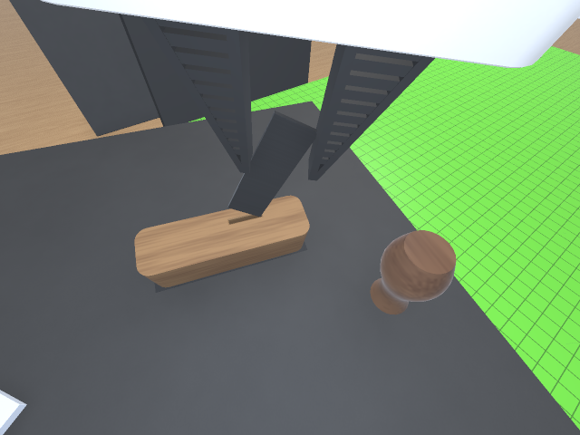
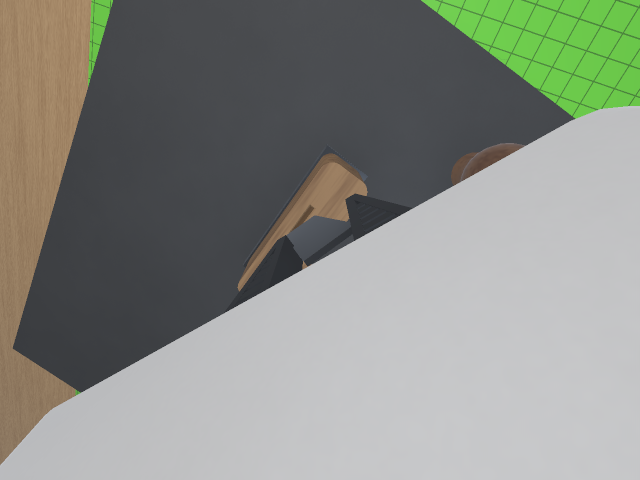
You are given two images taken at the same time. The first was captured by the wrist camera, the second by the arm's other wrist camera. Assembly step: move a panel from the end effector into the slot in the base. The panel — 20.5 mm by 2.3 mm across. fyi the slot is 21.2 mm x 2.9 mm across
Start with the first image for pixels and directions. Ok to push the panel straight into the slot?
No. Swing the panel's rear end 22° to the left and 3° toward the viewer, pivoting on its tip. Turn it 22° anticlockwise, as seen from its rear end. Then push it straight in.
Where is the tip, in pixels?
(244, 211)
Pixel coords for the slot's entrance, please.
(245, 218)
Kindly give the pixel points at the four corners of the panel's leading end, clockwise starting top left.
(228, 204), (260, 214), (260, 217), (227, 207)
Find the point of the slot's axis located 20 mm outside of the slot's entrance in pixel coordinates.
(243, 202)
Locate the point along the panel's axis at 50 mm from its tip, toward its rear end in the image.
(277, 155)
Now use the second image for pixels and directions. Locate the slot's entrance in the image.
(301, 221)
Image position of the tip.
(300, 227)
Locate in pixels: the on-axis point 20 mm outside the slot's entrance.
(299, 235)
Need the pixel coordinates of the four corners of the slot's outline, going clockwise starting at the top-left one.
(310, 206), (314, 208), (293, 236), (289, 233)
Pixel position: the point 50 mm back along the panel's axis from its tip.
(319, 237)
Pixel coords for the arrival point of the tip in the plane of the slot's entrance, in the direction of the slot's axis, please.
(301, 221)
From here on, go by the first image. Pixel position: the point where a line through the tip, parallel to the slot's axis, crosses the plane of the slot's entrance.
(245, 218)
